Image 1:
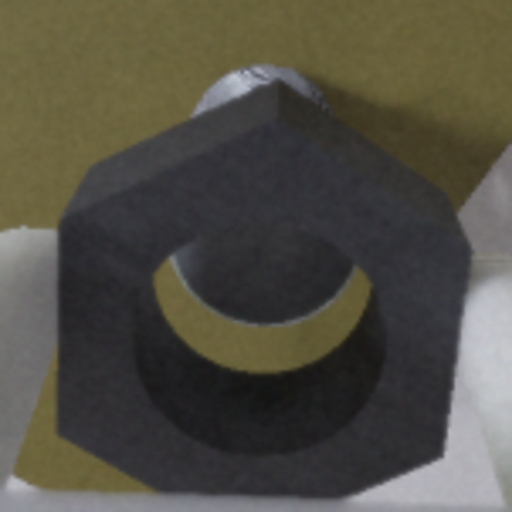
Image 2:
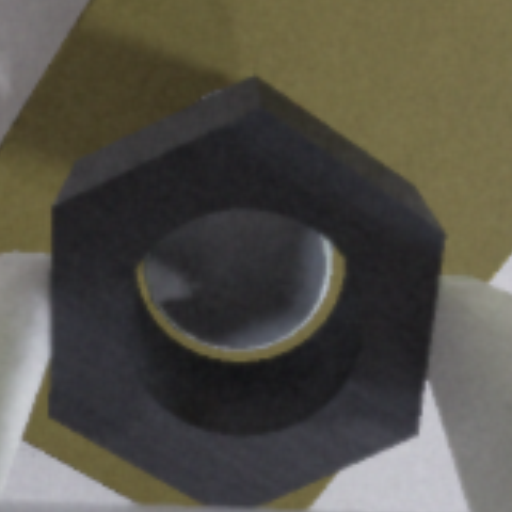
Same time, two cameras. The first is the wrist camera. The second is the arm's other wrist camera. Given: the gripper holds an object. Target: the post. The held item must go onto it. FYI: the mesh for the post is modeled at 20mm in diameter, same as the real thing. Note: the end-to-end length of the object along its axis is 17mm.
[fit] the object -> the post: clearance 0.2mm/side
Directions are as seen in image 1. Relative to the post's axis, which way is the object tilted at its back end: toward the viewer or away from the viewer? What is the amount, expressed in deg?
away, 1 degree
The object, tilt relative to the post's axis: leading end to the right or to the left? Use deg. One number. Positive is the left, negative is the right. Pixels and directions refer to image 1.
-1
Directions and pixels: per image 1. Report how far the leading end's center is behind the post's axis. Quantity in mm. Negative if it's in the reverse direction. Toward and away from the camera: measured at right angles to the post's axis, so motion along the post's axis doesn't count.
2.0
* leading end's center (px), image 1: (263,273)
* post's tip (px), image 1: (266,237)
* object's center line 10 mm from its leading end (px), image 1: (261,312)
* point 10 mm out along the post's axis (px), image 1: (266,268)
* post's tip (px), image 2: (238,267)
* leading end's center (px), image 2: (241,265)
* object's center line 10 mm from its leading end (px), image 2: (242,299)
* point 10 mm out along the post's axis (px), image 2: (238,302)
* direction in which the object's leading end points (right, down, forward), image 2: [-0.08, -0.35, 0.93]
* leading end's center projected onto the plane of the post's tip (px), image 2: (241,248)
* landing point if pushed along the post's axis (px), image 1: (263,257)
